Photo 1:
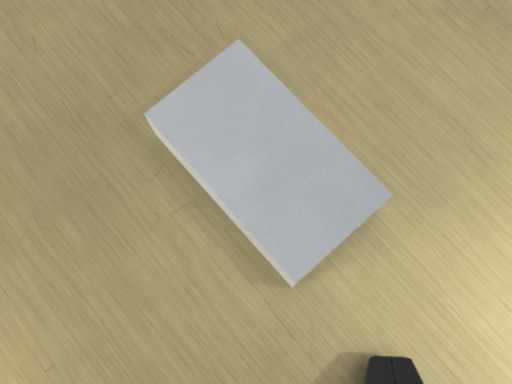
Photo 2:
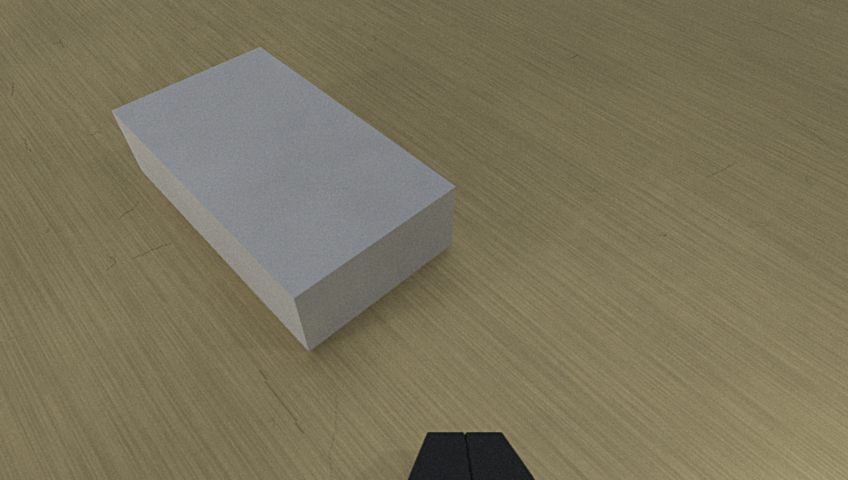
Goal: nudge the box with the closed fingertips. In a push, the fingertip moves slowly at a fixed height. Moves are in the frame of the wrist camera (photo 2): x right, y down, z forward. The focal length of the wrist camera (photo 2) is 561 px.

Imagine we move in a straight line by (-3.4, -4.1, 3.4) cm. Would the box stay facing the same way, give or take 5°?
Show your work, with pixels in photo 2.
The push goes from (463, 456) to (327, 258).
In photo 2, it goes mostly up.
The center of mass is at (281, 177). Projected to the push's height, it's at (284, 190).
The push's line passes through the center of mass.
Pushing up, through the center of mass, slides it with almost no turn.
Answer: Yes
